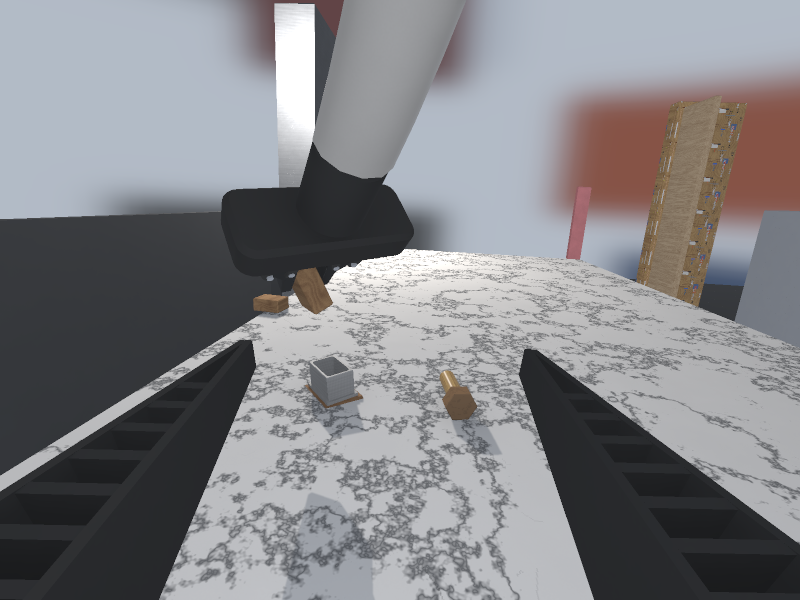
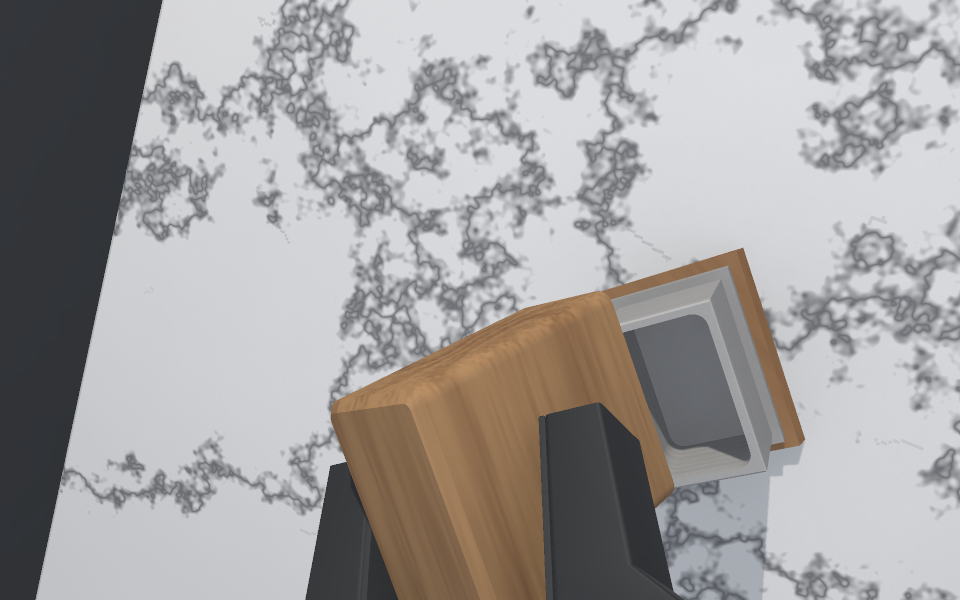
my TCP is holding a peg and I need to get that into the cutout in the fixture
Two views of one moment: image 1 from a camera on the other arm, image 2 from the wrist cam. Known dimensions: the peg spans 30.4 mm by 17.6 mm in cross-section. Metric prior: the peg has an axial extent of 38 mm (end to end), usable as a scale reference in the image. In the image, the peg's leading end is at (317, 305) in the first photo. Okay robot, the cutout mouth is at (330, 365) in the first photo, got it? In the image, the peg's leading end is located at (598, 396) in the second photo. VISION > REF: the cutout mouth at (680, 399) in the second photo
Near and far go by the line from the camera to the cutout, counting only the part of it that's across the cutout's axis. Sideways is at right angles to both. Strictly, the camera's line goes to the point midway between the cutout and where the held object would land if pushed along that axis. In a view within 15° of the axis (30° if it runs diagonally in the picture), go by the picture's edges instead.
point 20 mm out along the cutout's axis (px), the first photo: (328, 343)
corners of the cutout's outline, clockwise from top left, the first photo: (311, 362), (333, 355), (350, 369), (327, 376)
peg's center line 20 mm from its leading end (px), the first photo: (307, 284)
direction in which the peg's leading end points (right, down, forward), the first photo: [0.33, 0.82, 0.46]
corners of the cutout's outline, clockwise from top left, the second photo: (609, 336), (703, 310), (754, 465), (659, 483)
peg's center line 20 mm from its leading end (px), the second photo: (510, 454)
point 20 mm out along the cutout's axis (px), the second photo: (663, 436)
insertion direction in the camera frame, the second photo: [0.37, -0.21, 0.91]
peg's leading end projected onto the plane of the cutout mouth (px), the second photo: (656, 318)
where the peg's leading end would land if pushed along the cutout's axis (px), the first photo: (322, 358)
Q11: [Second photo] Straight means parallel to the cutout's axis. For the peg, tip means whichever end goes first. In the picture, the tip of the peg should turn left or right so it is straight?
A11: left
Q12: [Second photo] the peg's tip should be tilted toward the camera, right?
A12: no
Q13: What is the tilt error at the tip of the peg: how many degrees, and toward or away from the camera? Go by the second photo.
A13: 15.7° toward the camera
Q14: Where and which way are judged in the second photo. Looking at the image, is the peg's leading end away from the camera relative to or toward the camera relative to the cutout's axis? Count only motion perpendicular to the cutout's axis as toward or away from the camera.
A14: toward
